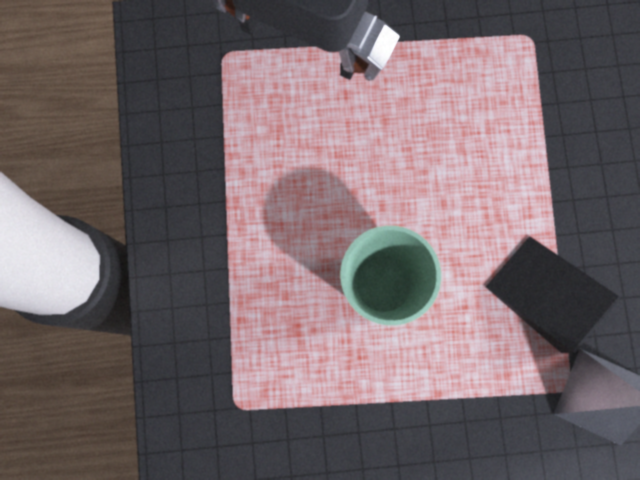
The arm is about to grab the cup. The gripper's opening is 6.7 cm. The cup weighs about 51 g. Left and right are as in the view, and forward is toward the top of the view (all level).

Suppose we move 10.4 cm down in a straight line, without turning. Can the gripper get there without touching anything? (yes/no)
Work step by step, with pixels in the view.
Path of the gripper's tip: [303, 39] to [307, 94]
Height above the table: 12.9 cm to 2.5 cm
Nothing is in the way.
Answer: yes
